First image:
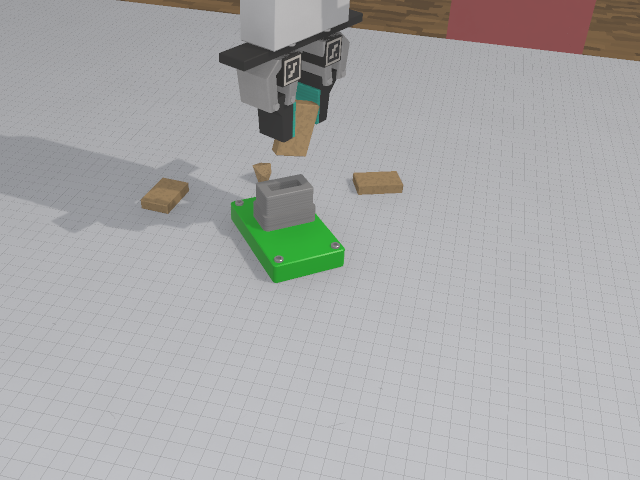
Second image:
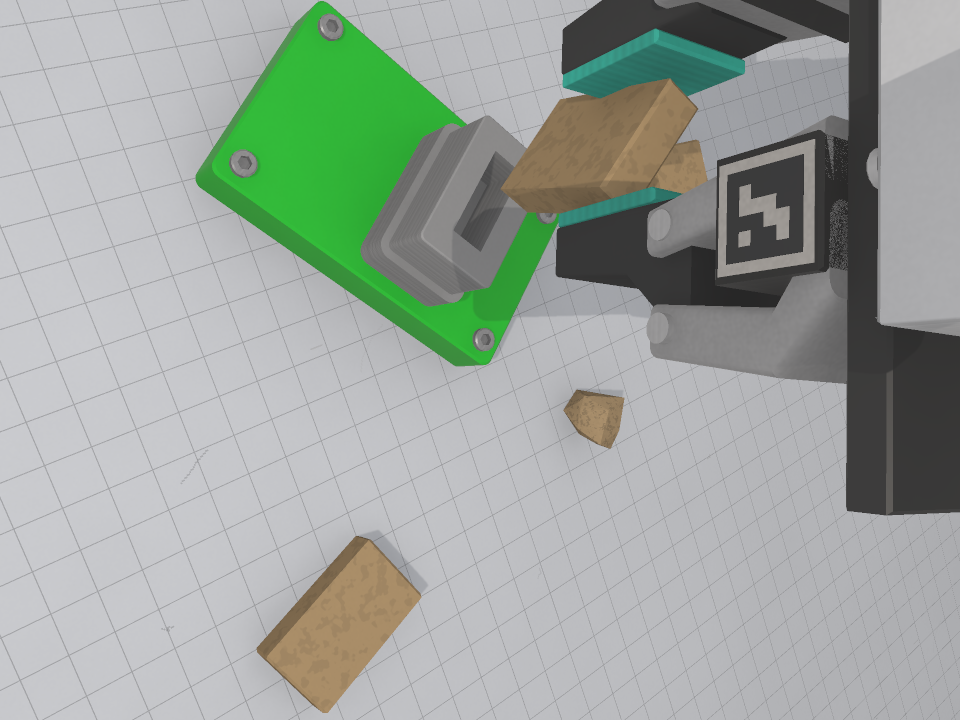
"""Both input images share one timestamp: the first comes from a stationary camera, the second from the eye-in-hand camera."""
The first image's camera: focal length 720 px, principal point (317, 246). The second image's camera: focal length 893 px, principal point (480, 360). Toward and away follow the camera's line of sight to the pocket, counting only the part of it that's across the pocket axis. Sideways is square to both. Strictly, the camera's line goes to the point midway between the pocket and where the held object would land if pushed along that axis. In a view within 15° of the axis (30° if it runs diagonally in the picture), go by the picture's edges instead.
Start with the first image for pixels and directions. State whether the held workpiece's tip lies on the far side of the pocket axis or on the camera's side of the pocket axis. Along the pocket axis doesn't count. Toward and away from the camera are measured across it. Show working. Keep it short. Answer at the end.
The first image: tip at (288, 153), pocket at (284, 185)
The second image: tip at (542, 156), pocket at (488, 200)
Let g be the gap along the axis, d the offset away from the first image's camera, and s the offset to the right in the first image
s ≈ 2.3 mm
In the first image it looks 20.6 mm out along the axis: 0.86 g + 0.51 d = 20.6
In the second image it looks -5.0 mm across the axis (down is positive): 0.97 d + 0.25 s = -5.0
Solving: g = 27.4 mm, d = -5.7 mm
So: camera's side

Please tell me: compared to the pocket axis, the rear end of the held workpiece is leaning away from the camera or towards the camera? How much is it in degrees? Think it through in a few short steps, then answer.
If it were straight, the held workpiece would be seen about 62° from end-on
It's seen about 68° from end-on
Its rear end leans 68 - 62 = 6° away from the camera, so its tip points towards the camera
So: 6° away

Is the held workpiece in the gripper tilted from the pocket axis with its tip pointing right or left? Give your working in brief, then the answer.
Tip at (288, 153)
30 mm back along its center line: (299, 111)
If it were straight, that would be at (289, 111)
The difference has a component of 10.1 px right
At about 1.57 px/mm, that's 10.1 / 1.57 = 6.4 mm
Its rear end leans asin(6.4 / 30) = 12° that way, so its tip points left
So: left

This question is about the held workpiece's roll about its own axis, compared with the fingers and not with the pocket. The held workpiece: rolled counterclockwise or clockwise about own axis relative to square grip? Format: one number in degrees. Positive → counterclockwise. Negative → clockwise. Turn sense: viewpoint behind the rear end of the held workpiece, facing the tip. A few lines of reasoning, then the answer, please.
Across its tip, its midline runs from (274, 153) to (302, 154)
Square in the fingers, that would run from (279, 156) to (297, 151)
So it's rolled about 29° clockwise
So: -29

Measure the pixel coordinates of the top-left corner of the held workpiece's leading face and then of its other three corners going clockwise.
(272, 151), (300, 152), (304, 156), (276, 155)

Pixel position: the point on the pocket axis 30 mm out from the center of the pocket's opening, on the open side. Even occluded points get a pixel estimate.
(285, 146)

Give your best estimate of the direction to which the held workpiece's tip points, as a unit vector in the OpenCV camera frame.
[-0.25, 0.84, 0.48]

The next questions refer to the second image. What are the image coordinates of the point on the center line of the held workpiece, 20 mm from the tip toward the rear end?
(596, 151)

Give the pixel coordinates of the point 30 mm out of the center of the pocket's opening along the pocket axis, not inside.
(571, 173)

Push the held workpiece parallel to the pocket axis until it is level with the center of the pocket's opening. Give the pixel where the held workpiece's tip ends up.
(468, 183)

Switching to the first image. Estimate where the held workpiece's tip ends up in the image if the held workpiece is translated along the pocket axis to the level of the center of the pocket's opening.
(288, 189)
